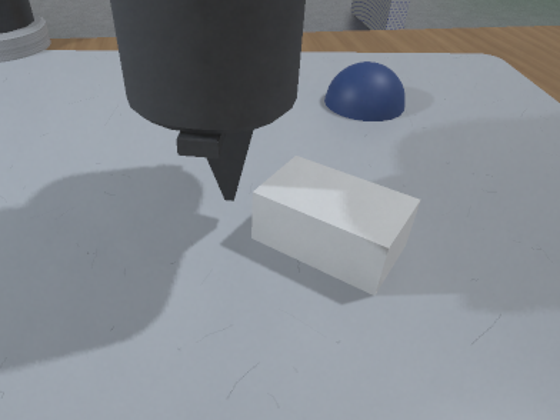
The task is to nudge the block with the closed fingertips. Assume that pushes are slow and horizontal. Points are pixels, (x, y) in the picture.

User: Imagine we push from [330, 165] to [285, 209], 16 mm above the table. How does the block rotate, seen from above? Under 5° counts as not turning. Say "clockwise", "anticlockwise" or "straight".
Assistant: anticlockwise
